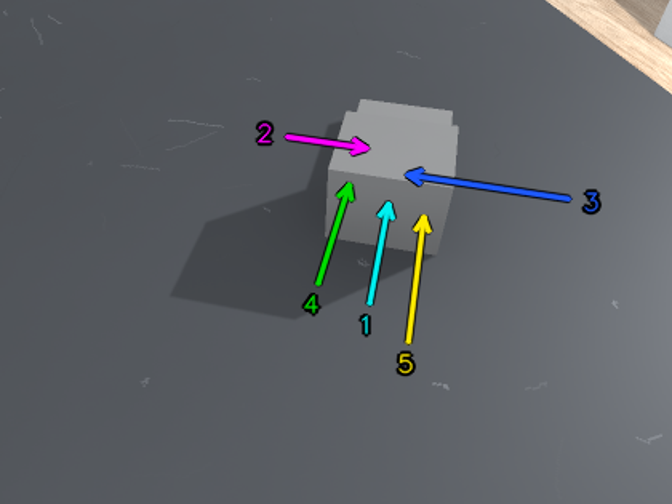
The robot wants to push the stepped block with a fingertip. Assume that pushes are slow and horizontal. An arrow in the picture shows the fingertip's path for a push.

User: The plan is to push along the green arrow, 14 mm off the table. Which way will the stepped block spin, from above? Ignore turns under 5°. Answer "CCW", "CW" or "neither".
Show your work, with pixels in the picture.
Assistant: The push goes from [318, 283] to [349, 185].
In the picture, it goes mostly up.
The center of mass is at [393, 170].
The push's line passes left of the center of mass.
Pushing up, left of the center of mass, turns it clockwise.
Answer: CW
